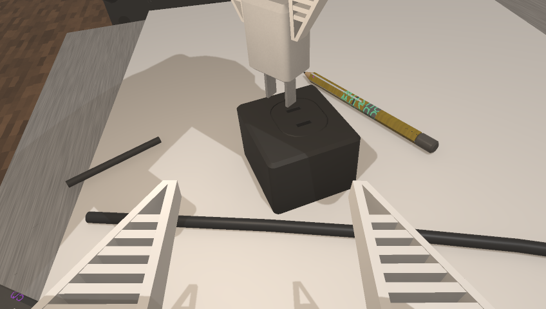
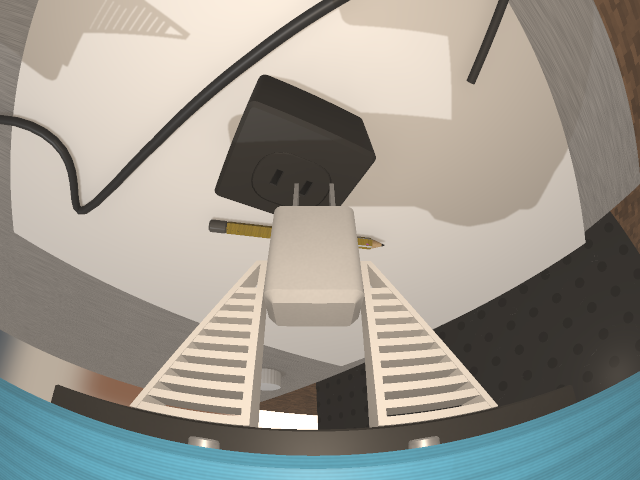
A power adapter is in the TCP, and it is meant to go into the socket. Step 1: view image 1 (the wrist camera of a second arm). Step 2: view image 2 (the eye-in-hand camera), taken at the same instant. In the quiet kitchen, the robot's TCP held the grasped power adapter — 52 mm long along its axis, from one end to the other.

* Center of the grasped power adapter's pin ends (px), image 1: (280, 99)
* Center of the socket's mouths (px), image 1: (298, 116)
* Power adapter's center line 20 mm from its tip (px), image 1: (278, 64)
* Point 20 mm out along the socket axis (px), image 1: (297, 81)
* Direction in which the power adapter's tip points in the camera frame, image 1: [0.06, 0.71, 0.70]
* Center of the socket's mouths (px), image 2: (291, 183)
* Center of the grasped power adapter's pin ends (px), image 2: (314, 189)
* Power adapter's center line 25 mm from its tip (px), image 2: (313, 239)
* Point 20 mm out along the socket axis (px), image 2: (289, 218)
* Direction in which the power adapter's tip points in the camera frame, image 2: [-0.01, -0.73, 0.68]
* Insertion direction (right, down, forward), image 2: [-0.04, -0.74, 0.67]
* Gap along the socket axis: 8 mm
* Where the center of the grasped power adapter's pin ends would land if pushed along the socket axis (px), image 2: (313, 177)
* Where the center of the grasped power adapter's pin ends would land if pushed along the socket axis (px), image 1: (281, 112)
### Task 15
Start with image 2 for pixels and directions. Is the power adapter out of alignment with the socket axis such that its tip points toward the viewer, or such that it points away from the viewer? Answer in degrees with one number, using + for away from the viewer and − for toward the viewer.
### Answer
1
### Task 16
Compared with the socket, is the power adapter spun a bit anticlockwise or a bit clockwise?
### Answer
anticlockwise
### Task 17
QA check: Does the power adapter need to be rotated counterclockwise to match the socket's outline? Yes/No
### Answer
No
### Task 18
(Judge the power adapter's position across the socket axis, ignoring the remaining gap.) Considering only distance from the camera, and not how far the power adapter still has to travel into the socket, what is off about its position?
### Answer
It is too close to the camera
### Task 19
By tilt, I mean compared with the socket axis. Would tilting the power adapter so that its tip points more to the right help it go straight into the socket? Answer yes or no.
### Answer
no
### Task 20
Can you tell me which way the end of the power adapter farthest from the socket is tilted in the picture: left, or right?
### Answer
Left
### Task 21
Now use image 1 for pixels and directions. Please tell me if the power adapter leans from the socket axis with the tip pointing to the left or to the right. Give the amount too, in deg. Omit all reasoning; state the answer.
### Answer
1 deg left
